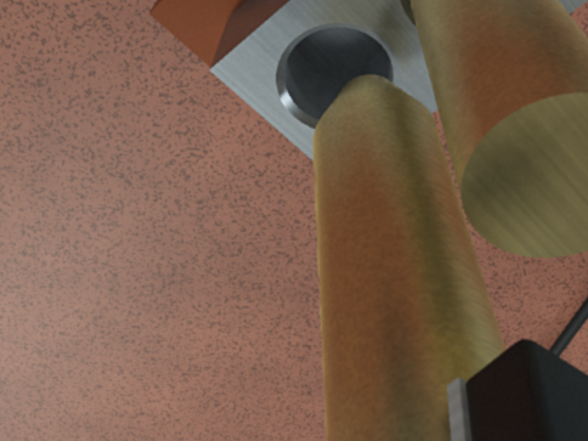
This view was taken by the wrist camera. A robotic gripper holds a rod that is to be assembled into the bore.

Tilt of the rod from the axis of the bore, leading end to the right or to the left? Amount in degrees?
left, 3°

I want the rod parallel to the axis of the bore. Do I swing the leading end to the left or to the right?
right

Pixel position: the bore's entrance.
(339, 80)

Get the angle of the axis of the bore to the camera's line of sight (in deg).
29°

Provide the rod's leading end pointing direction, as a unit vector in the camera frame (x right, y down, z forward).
[-0.11, -0.58, 0.81]

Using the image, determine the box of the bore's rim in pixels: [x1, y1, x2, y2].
[284, 30, 394, 127]

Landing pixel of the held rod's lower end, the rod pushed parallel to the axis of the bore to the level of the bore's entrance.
(366, 79)

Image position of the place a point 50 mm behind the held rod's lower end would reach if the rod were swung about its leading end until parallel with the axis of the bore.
(380, 241)

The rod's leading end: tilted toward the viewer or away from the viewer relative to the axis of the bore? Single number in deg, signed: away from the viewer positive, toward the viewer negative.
-4

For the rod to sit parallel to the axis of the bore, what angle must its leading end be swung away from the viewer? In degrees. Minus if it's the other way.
4

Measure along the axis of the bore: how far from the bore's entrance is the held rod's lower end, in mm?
10.4 mm

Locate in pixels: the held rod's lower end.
(368, 99)

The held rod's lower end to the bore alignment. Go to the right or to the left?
left

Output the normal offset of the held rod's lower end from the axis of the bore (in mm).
7.0 mm
